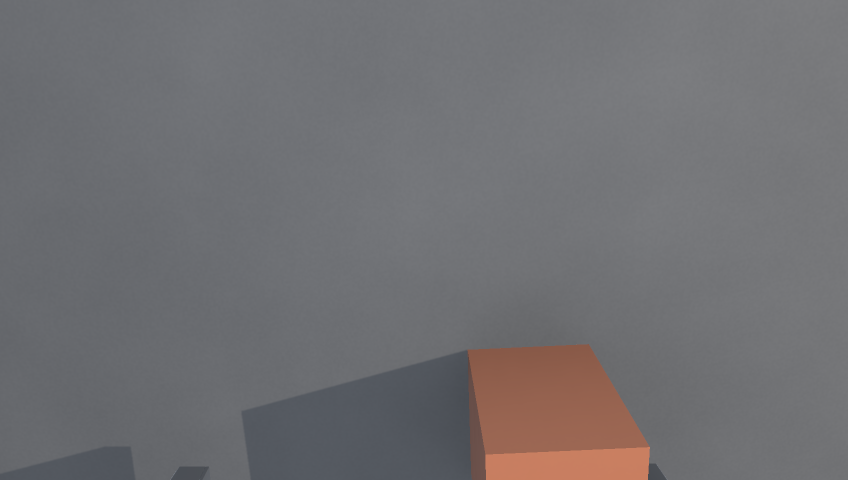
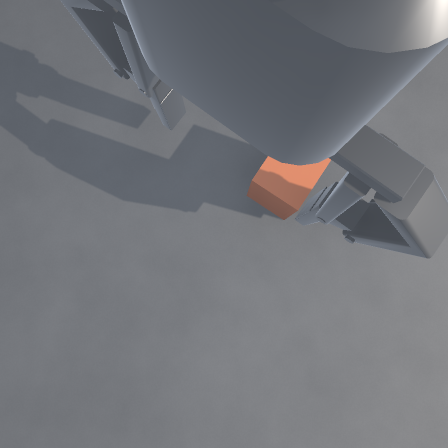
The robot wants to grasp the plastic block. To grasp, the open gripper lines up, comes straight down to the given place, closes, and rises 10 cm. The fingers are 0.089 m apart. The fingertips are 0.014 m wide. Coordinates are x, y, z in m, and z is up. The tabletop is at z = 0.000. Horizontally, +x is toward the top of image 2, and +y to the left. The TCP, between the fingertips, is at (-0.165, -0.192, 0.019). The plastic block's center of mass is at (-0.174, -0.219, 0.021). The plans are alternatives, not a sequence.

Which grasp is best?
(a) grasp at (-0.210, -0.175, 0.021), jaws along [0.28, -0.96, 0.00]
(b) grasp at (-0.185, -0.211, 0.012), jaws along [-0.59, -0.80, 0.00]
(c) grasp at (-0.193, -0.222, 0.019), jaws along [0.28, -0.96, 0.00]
(b)
